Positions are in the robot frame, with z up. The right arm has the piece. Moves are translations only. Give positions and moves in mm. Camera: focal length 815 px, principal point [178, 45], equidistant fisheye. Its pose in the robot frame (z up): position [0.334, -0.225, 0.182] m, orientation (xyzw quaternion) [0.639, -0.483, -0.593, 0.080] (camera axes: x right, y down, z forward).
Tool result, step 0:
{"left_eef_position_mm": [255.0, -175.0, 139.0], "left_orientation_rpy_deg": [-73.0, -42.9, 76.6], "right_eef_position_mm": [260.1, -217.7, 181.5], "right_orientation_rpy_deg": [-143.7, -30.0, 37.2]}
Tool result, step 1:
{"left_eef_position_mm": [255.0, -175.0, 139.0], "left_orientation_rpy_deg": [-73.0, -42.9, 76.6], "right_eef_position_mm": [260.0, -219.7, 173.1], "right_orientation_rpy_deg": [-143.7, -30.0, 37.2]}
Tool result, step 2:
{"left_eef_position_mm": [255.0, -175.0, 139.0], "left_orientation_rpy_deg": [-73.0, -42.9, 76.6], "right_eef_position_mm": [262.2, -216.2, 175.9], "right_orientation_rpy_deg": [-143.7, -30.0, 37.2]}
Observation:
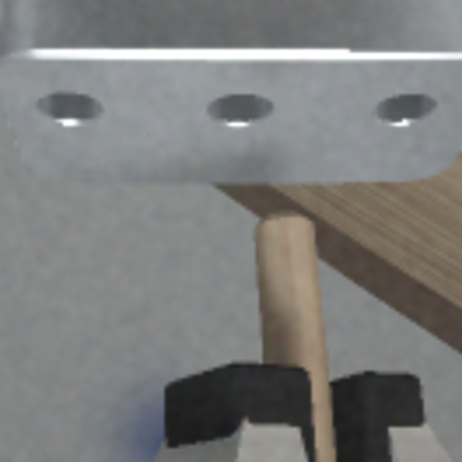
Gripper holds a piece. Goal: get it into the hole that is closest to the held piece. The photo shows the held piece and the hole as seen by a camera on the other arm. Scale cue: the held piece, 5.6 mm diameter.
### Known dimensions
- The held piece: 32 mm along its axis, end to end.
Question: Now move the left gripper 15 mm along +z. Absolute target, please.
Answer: [255.0, -175.0, 154.0]
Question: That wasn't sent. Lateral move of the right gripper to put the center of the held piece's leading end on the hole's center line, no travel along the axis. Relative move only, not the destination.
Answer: [3.4, 2.4, 2.3]
